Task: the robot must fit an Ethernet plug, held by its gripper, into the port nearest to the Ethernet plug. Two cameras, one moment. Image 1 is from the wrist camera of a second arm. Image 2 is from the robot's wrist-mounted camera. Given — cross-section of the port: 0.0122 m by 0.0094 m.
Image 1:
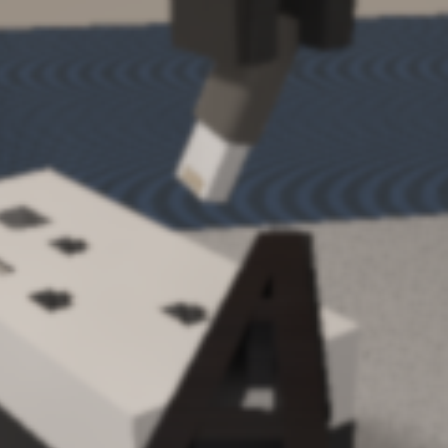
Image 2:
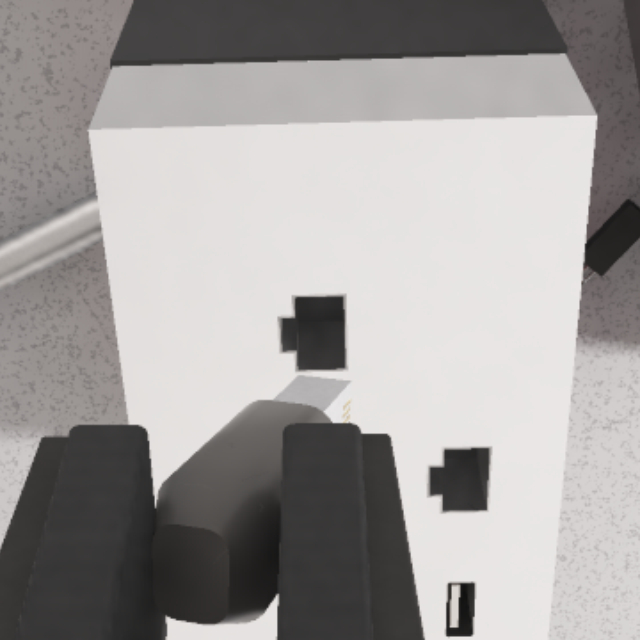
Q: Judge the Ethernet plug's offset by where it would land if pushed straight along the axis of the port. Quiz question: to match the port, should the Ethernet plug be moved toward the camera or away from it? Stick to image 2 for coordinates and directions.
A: Away from it
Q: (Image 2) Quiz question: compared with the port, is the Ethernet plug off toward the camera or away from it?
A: Toward it
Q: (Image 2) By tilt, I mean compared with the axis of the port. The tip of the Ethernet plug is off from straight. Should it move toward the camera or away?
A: toward
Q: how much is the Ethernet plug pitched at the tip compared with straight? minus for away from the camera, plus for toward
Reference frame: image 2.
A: -14°
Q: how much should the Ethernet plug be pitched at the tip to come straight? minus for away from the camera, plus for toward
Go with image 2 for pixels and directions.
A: +14°
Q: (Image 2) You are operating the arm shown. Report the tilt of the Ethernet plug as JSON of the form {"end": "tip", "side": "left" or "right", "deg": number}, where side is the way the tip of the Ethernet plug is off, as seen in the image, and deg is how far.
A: {"end": "tip", "side": "right", "deg": 16}
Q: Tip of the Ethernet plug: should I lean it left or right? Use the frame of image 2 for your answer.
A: Left.
